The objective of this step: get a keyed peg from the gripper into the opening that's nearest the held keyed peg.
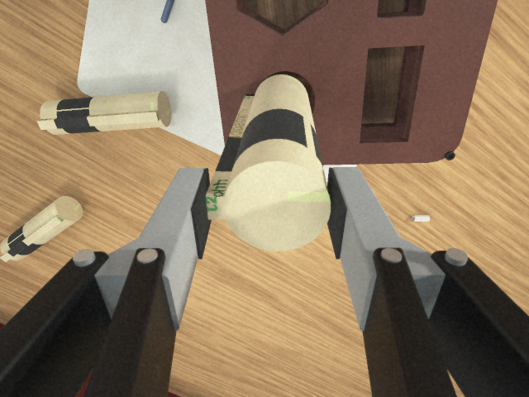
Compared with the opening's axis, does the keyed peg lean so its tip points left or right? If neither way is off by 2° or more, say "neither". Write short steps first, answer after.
Tip at (281, 103)
50 mm back along its center line: (280, 128)
If it were straight, that would be at (278, 129)
The difference has a component of 1.8 px right
At about 1.77 px/mm, that's 1.8 / 1.77 = 1.0 mm
Its rear end leans asin(1.0 / 50) = 1° that way, so its tip points left
=> neither
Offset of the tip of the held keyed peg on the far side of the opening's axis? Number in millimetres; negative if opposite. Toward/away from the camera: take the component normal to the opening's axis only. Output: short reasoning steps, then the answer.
Tip at (281, 103), opening at (284, 102)
Gap along the axis ≈ 0.6 mm
Pushed straight in, it lands at (281, 102)
Its miss has a component of 0.5 px farther from the camera
Scale that way ≈ 1.45 px/mm
Offset = 0.5 / 1.45 = 0.3 mm
=> 0.3
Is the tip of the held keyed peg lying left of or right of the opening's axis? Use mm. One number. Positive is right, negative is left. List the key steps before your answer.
Tip at (281, 103), opening at (284, 102)
Gap along the axis ≈ 0.6 mm
Pushed straight in, it lands at (281, 102)
Its miss has a component of 3.6 px left
Scale that way ≈ 1.45 px/mm
Offset = 3.6 / 1.45 = 2.5 mm
=> -2.5
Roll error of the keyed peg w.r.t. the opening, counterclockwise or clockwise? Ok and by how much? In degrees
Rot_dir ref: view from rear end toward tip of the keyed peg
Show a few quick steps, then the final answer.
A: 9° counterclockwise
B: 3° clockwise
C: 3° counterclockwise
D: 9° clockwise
Across its tip, its midline runs from (249, 102) to (313, 103)
Matched to the opening, that would run from (249, 104) to (313, 101)
So it's rolled about 3° clockwise
=> B
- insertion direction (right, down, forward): [0.07, -0.53, 0.84]
